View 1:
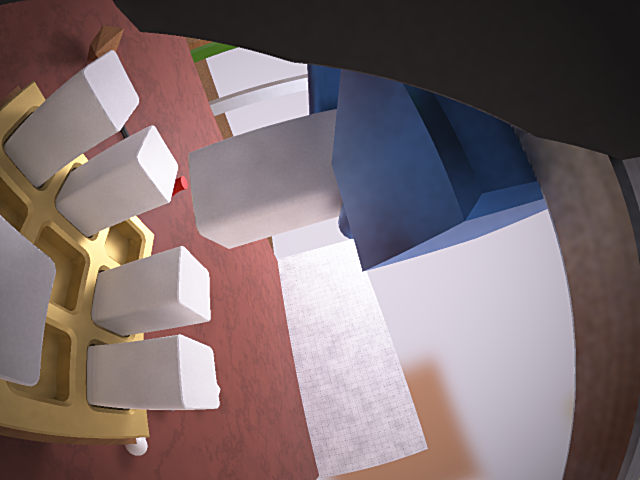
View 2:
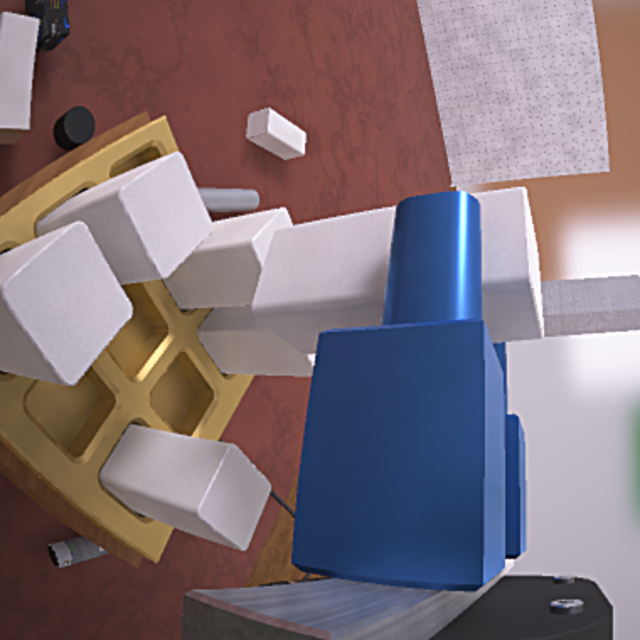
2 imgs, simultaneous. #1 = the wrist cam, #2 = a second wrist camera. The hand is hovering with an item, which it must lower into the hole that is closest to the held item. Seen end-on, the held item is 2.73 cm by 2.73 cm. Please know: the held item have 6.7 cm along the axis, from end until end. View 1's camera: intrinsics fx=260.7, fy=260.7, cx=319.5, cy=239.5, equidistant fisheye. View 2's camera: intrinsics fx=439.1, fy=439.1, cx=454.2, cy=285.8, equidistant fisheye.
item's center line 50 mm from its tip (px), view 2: [465, 272]
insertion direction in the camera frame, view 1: [-0.97, 0.26, -0.02]
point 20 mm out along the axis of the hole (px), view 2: [166, 325]
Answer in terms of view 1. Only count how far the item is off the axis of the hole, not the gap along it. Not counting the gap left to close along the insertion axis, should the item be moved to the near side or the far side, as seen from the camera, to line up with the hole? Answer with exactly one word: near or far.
near
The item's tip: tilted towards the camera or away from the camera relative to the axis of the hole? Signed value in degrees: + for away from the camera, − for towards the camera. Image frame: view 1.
-2
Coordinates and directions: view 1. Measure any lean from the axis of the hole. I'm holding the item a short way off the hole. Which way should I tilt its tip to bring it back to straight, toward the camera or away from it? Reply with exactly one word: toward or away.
away
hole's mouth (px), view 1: [60, 267]
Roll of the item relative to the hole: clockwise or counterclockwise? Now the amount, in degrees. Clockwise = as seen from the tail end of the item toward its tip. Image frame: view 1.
counterclockwise, 23 degrees
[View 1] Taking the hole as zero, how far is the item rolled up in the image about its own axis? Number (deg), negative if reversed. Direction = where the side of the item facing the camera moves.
-23
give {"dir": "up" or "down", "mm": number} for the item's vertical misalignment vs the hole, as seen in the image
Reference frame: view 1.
{"dir": "up", "mm": 2.2}
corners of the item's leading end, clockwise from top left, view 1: [187, 151], [217, 184], [229, 248], [196, 232]
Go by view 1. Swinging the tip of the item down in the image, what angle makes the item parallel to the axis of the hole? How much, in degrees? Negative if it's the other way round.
-1
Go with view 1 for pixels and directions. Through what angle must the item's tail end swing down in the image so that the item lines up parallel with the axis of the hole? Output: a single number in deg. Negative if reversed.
1
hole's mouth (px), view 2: [135, 326]
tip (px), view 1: [208, 204]
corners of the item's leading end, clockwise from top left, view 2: [275, 227], [321, 277], [305, 355], [249, 313]
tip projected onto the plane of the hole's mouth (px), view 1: [69, 258]
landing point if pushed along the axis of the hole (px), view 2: [131, 306]
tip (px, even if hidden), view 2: [289, 293]
